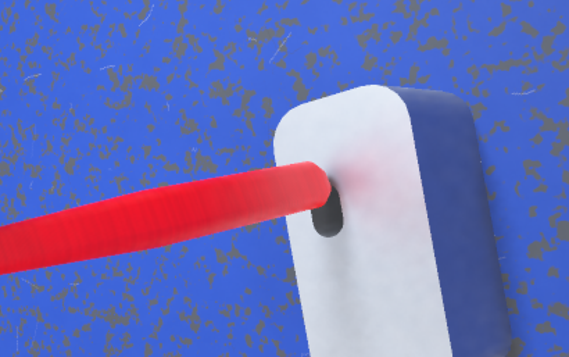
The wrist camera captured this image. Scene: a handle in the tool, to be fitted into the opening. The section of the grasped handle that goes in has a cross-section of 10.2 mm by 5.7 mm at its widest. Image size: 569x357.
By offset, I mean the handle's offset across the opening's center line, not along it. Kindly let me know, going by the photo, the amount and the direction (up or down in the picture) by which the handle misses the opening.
Up, 6.1 mm
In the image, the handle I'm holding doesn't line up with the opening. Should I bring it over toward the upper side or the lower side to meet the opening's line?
lower
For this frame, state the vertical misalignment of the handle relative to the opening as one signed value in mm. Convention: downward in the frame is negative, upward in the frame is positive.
+6.1 mm
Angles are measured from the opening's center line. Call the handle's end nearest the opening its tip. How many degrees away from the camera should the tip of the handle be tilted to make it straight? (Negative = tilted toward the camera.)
3°
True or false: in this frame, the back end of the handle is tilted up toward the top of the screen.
False
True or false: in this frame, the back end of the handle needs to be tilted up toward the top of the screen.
True
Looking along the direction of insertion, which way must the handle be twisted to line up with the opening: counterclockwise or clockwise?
clockwise
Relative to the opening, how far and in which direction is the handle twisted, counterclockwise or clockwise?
It's twisted 10° counterclockwise.
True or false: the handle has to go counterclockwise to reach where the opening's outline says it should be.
False.
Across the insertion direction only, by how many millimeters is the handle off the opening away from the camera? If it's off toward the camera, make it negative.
-1.0 mm
